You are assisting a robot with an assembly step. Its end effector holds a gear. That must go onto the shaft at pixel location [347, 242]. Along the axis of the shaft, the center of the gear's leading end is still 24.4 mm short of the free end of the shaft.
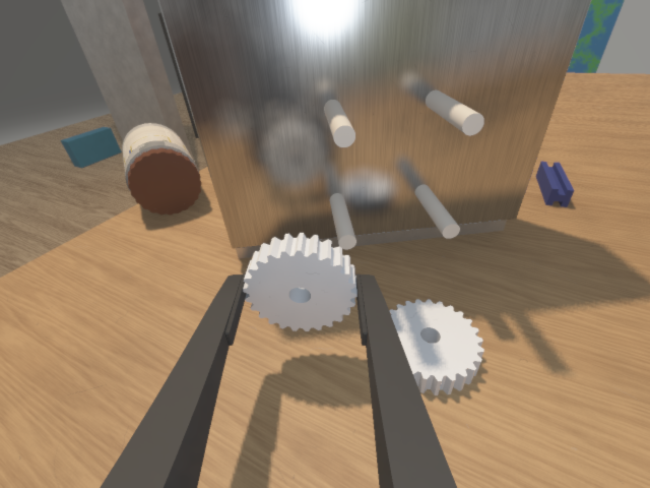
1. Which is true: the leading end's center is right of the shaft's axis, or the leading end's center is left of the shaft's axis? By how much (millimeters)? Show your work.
Leading end at [302, 276], shaft at [347, 242]
Gap along the axis ≈ 24.4 mm
Pushed straight on, it lands at [300, 245]
Its miss has a component of 46.8 px left
Scale that way ≈ 1.86 px/mm
Offset = 46.8 / 1.86 = 25.2 mm
Final answer: Left, 25.2 mm
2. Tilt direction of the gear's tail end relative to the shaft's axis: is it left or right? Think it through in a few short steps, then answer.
Leading end at [302, 276]
10 mm back along its center line: [300, 291]
If it were straight, that would be at [303, 291]
The difference has a component of 2.7 px left
At about 2.22 px/mm, that's 2.7 / 2.22 = 1.2 mm
Its tail end leans asin(1.2 / 10) = 7° that way, so its leading end points right
Final answer: Left
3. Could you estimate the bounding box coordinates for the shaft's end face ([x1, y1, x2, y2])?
[338, 235, 356, 249]
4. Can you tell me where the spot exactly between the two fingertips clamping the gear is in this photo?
[301, 279]
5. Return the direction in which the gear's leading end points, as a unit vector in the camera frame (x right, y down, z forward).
[0.03, -0.60, 0.80]
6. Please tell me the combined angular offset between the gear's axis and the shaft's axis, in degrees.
7°
